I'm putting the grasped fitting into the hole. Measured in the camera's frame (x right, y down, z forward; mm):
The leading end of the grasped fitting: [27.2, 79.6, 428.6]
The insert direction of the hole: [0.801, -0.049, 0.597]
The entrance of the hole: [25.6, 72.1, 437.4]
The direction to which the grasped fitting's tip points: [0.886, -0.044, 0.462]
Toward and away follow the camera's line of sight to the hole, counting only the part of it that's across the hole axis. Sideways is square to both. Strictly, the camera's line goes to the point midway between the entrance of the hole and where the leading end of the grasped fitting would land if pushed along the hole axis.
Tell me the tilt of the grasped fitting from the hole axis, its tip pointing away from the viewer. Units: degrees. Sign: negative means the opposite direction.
-9
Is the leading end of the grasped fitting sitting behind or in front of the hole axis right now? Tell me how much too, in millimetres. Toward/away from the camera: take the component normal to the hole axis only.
in front, 5.8 mm
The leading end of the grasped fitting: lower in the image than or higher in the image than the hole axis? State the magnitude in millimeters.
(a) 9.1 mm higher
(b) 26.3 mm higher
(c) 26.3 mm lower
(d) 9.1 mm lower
d
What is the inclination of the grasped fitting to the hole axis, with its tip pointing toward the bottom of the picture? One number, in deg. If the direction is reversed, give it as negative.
+3
